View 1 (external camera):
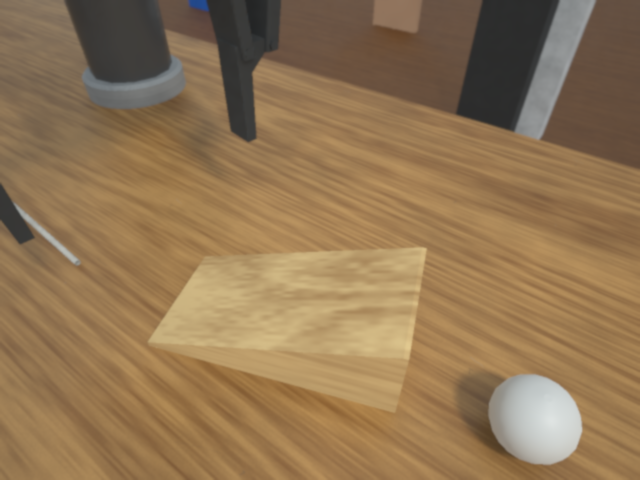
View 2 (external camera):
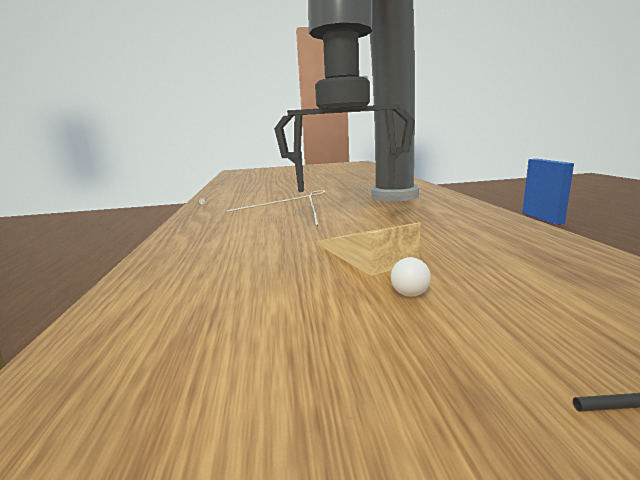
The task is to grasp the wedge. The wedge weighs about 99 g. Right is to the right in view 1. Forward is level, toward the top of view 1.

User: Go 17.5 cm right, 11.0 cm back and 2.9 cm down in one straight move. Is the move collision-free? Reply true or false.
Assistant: true
